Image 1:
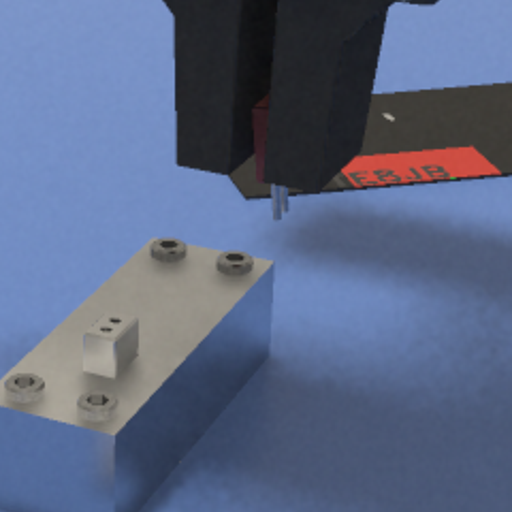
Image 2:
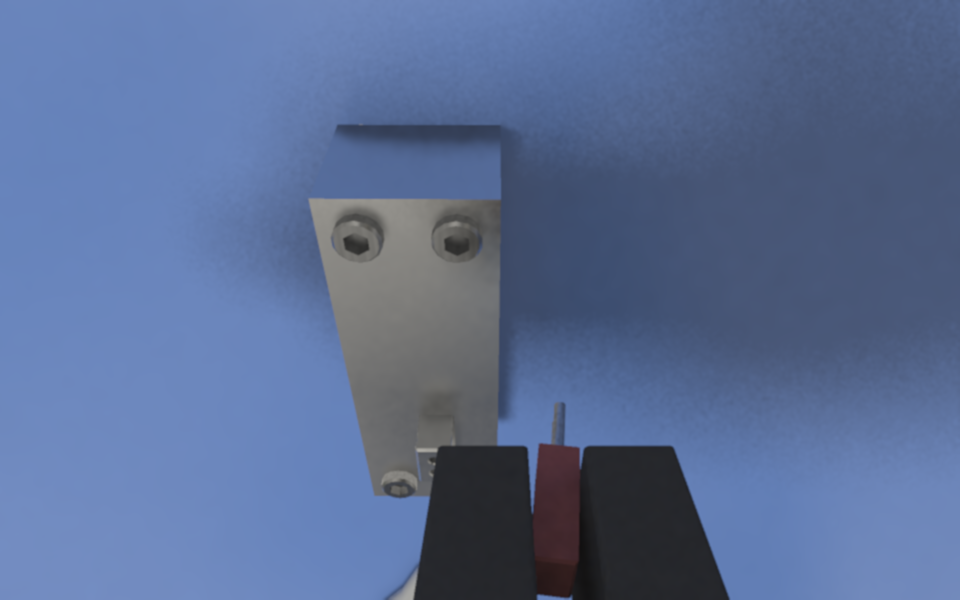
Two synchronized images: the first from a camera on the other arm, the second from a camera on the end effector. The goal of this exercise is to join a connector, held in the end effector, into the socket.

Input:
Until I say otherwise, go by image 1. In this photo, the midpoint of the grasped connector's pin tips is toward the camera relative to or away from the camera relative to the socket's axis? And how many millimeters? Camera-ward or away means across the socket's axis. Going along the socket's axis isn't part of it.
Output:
away, 20.2 mm

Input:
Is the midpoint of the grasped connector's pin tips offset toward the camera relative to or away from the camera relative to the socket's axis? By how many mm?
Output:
away, 20.2 mm

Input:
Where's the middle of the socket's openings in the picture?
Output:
[111, 324]

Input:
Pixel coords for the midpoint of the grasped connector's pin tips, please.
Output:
[281, 214]

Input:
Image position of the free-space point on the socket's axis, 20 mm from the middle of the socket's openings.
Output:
[112, 211]

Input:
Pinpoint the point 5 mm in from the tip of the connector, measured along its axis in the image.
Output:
[279, 187]

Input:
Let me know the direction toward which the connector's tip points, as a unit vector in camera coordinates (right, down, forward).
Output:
[0.14, 0.91, 0.38]

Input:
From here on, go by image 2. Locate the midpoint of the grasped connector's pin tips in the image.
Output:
[558, 414]

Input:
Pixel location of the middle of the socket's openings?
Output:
[434, 467]

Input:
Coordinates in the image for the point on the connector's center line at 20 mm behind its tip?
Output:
[551, 577]

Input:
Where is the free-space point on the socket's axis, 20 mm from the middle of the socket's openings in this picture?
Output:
[424, 589]

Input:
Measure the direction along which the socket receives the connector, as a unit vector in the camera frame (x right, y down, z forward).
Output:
[0.02, -0.67, 0.74]

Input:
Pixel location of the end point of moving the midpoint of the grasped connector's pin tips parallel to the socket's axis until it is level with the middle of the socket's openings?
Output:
[553, 347]

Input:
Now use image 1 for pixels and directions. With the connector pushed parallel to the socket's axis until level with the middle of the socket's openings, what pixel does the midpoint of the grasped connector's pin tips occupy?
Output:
[277, 275]
